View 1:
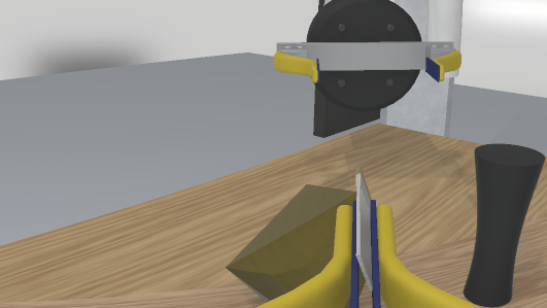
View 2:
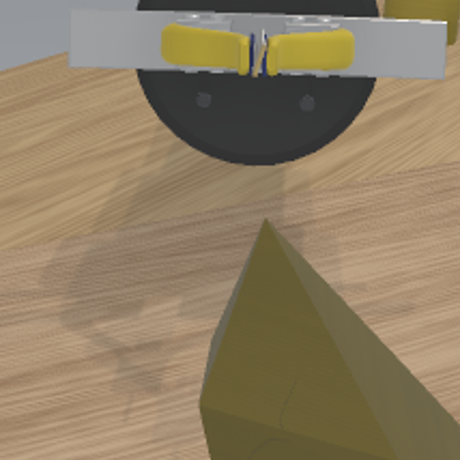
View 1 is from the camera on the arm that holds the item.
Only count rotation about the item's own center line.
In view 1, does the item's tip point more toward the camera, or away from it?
away

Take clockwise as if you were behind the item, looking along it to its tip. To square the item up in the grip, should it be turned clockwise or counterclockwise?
clockwise

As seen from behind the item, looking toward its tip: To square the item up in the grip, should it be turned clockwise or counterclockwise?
clockwise

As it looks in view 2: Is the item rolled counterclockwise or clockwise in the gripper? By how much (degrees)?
clockwise, 16.4 degrees
